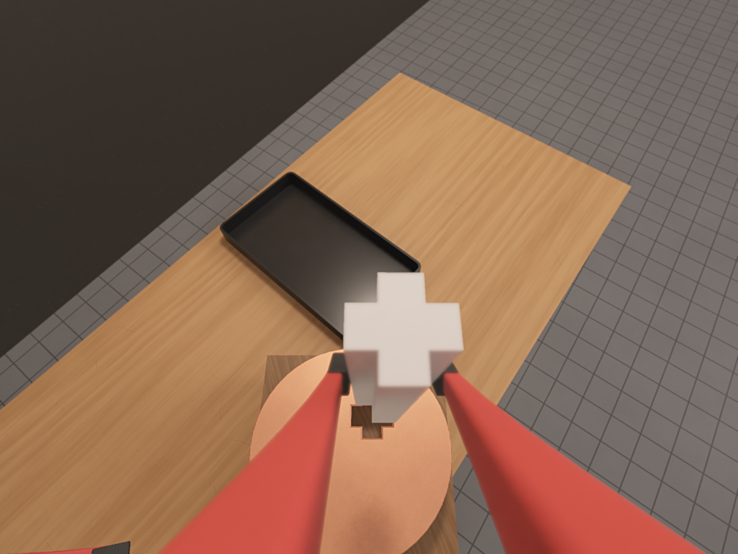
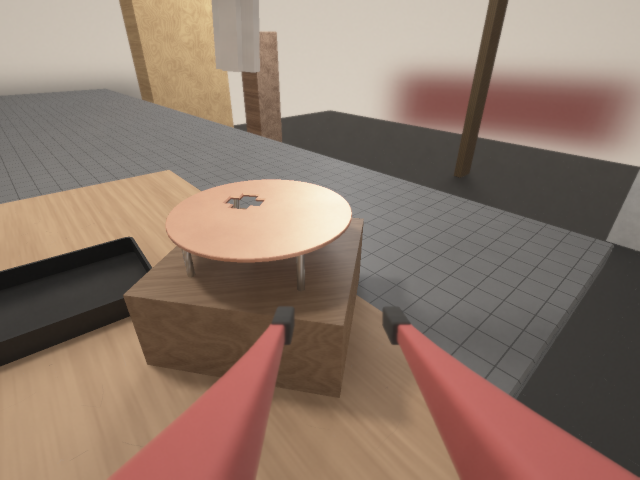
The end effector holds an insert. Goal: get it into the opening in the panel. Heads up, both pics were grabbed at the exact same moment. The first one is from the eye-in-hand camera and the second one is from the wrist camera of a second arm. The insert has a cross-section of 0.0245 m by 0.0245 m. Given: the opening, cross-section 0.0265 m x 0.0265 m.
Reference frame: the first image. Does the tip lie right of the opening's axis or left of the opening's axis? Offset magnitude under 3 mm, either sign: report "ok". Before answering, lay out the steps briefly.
Tip at (383, 393), opening at (371, 415)
Gap along the axis ≈ 86.3 mm
Pushed straight in, it lands at (378, 421)
Its miss has a component of 7.1 px right
Scale that way ≈ 1.56 px/mm
Offset = 7.1 / 1.56 = 4.6 mm
=> right
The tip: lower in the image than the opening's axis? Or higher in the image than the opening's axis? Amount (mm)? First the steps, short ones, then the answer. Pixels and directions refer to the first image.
Tip at (383, 393), opening at (371, 415)
Gap along the axis ≈ 86.3 mm
Pushed straight in, it lands at (378, 421)
Its miss has a component of 5.9 px down in the image
Scale that way ≈ 1.65 px/mm
Offset = 5.9 / 1.65 = 3.6 mm
=> 3.6 mm lower
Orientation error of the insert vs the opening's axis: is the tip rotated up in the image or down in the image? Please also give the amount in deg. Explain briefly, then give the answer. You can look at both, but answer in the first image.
Tip at (383, 393)
50 mm back along its center line: (389, 371)
If it were straight, that would be at (388, 361)
The difference has a component of 10.3 px down in the image
At about 3.0 px/mm, that's 10.3 / 3.0 = 3.4 mm
Its back end leans asin(3.4 / 50) = 4° that way, so its tip points up in the image
=> 4° up
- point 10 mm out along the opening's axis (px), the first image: (371, 413)
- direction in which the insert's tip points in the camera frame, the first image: [-0.01, 0.41, 0.91]
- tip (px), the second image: (238, 70)
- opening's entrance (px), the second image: (244, 200)
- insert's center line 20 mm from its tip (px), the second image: (236, 32)
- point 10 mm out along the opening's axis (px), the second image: (243, 188)
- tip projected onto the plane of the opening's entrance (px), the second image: (251, 198)
